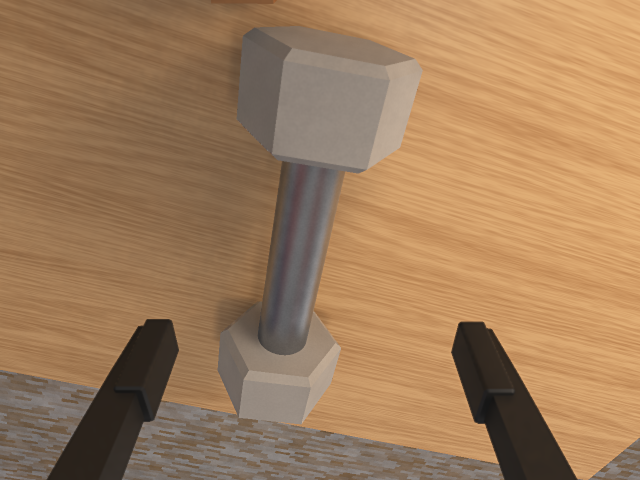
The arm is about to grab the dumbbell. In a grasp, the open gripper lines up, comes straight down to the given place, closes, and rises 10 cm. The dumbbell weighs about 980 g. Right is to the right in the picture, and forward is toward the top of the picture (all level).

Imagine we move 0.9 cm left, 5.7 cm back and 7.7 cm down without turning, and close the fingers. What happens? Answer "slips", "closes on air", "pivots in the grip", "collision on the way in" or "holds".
pivots in the grip

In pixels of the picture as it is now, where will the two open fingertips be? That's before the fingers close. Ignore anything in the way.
[224, 303] and [372, 304]

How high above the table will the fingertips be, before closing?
2.2 cm

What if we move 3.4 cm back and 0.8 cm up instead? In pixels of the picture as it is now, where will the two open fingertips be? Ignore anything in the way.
[190, 442] and [440, 443]

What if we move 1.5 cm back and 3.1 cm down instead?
[210, 299] and [422, 301]

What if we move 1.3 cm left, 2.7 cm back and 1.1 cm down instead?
[159, 371] and [386, 373]

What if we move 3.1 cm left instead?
[52, 335] and [330, 337]

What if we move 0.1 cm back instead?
[176, 336] and [453, 338]

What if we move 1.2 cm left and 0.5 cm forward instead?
[124, 319] and [410, 321]

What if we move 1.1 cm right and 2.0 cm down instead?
[232, 284] and [472, 286]
